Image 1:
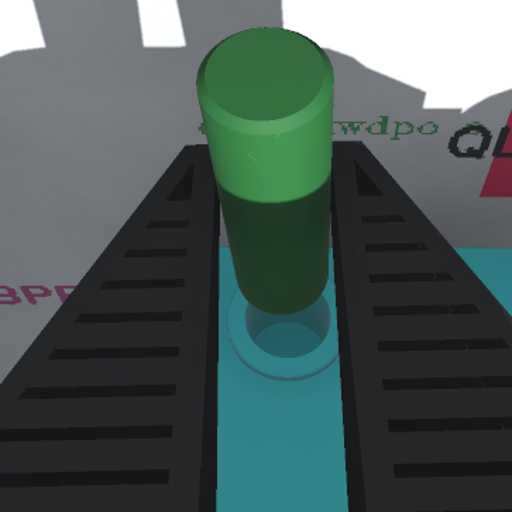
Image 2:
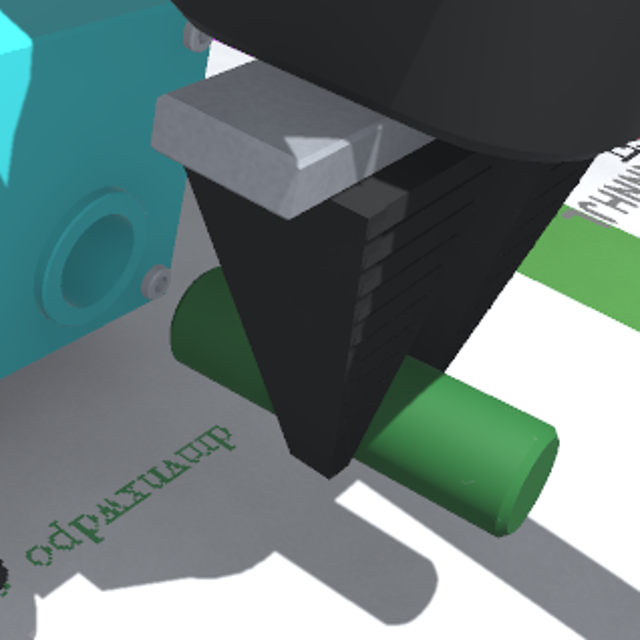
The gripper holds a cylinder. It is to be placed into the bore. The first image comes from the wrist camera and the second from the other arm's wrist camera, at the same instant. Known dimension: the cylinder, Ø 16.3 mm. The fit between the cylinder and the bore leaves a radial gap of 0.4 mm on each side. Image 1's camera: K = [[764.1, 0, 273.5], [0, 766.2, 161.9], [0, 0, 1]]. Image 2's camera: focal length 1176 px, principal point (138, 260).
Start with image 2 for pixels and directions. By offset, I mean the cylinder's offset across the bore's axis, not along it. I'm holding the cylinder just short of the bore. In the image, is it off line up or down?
up

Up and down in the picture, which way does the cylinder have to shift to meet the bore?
Down

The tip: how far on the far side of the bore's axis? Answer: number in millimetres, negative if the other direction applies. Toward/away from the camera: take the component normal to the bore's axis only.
0

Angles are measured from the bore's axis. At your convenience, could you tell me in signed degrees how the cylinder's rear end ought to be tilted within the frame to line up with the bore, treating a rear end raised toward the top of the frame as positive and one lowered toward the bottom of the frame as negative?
-3°
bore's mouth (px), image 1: (287, 316)
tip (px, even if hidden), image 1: (282, 273)
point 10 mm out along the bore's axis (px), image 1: (287, 294)
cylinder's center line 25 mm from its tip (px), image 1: (276, 202)
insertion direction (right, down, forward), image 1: [0.01, 0.59, 0.81]
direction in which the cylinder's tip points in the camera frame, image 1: [0.05, 0.55, 0.84]
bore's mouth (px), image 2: (98, 261)
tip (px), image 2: (198, 311)
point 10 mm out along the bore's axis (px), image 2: (143, 289)
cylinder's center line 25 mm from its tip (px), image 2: (336, 383)
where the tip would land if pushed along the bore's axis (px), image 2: (103, 254)
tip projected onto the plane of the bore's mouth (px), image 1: (282, 321)

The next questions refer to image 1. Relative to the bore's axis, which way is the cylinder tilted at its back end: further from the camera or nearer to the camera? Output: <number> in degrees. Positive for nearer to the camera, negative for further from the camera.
3

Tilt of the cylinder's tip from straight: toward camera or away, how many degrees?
Away, 3°
